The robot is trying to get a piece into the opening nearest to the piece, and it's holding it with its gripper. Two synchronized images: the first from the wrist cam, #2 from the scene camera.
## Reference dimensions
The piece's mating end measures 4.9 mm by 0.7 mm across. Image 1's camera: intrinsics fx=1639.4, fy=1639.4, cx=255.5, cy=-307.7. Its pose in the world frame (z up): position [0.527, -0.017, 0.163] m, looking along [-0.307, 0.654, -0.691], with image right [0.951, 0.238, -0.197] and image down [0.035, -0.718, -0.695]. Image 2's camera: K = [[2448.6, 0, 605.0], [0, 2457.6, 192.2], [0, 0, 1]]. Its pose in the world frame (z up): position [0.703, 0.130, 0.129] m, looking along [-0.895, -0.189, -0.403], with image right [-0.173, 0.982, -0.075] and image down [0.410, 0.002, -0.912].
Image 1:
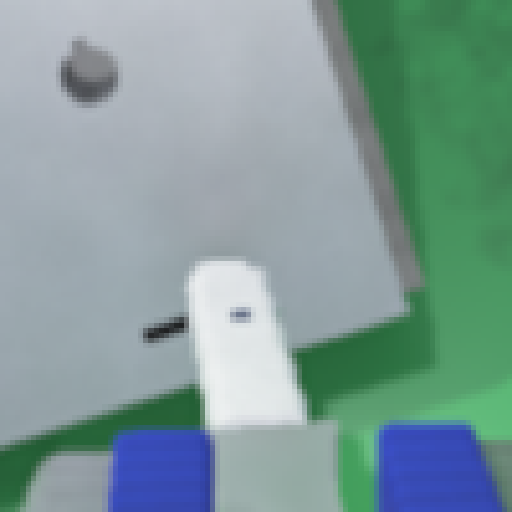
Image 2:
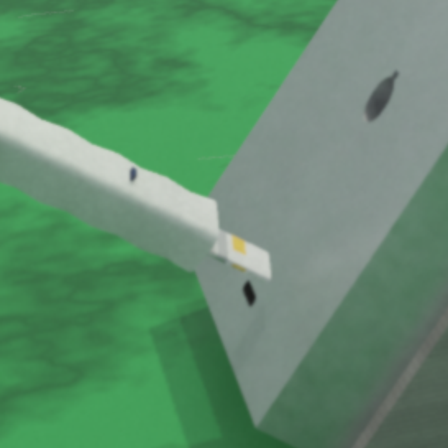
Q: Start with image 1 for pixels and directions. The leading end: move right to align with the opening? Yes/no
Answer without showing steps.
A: no
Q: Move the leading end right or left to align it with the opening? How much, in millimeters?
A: left, 4.9 mm
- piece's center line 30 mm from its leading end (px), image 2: (20, 149)
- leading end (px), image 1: (220, 265)
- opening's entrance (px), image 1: (171, 328)
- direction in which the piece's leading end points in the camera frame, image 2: [0.76, 0.41, 0.50]
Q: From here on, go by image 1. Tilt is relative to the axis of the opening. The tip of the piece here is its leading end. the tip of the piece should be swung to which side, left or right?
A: right
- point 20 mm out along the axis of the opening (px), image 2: (92, 211)
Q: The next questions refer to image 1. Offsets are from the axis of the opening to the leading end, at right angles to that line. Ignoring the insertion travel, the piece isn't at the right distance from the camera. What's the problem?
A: It's too close to the camera.
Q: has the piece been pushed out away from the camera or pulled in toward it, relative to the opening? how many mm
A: pulled in toward the camera, 7.0 mm
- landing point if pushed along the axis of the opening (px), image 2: (286, 278)
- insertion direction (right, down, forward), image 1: [-0.04, -0.04, 1.00]
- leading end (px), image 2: (267, 267)
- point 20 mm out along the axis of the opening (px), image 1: (169, 429)
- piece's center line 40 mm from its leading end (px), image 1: (272, 485)
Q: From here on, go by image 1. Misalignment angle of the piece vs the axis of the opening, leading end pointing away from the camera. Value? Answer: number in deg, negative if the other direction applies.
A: 0
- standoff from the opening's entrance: 2.4 mm
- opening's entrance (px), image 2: (249, 293)
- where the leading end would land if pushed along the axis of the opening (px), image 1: (220, 255)
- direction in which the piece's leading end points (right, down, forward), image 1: [-0.11, -0.04, 0.99]
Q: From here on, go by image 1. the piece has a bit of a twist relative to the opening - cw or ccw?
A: cw
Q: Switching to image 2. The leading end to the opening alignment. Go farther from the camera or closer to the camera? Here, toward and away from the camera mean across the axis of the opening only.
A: farther
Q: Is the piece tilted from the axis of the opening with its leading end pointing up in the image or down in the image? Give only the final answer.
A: up
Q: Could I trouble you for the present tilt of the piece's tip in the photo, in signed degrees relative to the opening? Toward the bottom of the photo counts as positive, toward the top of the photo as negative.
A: -2°
